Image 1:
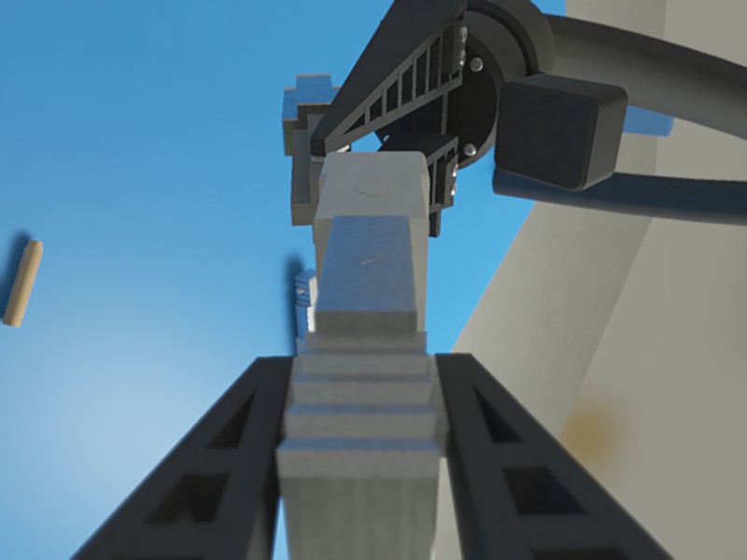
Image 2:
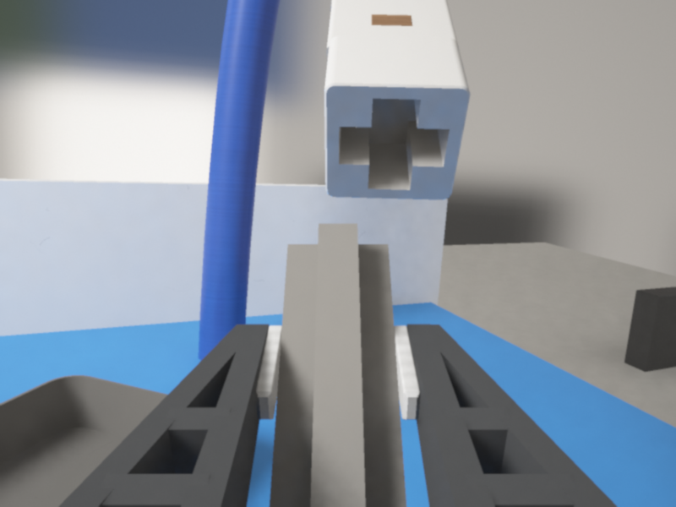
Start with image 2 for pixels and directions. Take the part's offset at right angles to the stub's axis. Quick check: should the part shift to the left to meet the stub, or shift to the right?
It should shift to the left.
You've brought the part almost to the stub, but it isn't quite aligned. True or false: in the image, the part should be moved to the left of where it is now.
True
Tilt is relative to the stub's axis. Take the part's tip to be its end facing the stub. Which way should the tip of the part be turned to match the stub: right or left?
Right
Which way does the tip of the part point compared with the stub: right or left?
Left
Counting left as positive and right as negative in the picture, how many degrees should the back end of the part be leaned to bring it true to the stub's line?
2°
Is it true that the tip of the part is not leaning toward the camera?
No
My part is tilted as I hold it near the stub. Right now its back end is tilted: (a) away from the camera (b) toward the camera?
a
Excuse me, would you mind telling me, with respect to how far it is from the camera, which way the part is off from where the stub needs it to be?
Too near the camera
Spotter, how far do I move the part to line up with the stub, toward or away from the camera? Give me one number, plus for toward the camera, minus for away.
-11 mm
